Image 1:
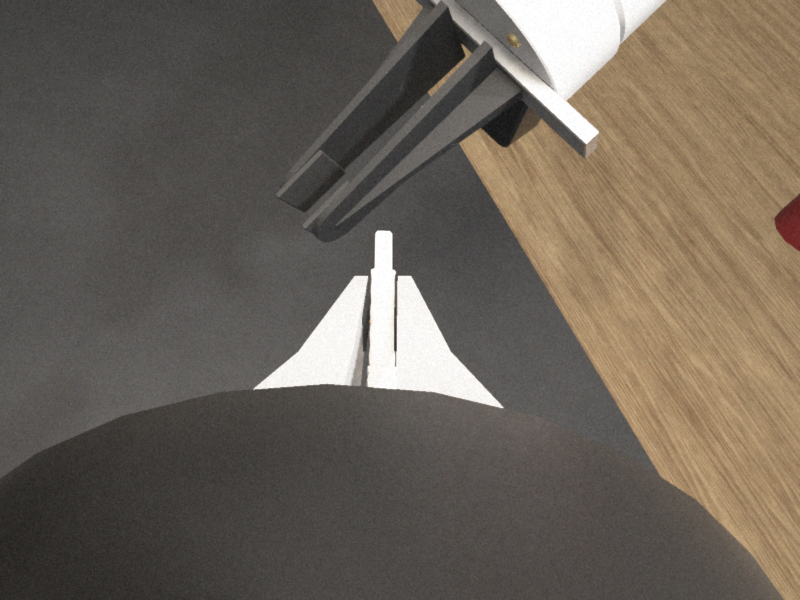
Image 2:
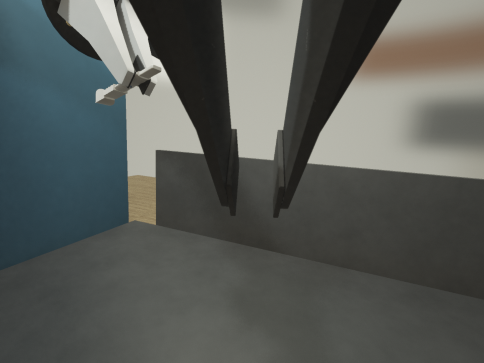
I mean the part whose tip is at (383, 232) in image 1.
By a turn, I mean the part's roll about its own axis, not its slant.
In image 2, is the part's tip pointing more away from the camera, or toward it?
Toward
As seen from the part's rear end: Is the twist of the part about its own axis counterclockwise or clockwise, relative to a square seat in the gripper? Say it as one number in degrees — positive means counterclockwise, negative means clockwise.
-8
